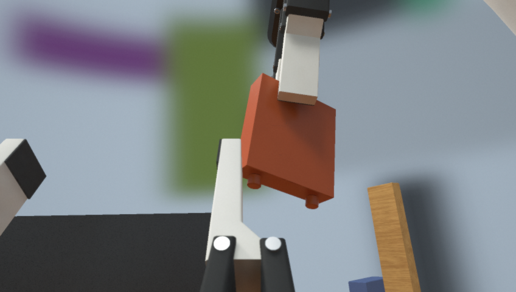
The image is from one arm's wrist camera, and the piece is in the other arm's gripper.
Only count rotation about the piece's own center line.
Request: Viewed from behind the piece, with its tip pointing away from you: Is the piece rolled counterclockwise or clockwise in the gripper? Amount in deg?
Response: counterclockwise, 24°
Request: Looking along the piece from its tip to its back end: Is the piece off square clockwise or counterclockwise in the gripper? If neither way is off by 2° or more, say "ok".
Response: clockwise
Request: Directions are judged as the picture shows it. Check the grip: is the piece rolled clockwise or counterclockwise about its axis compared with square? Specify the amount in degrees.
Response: clockwise, 24°
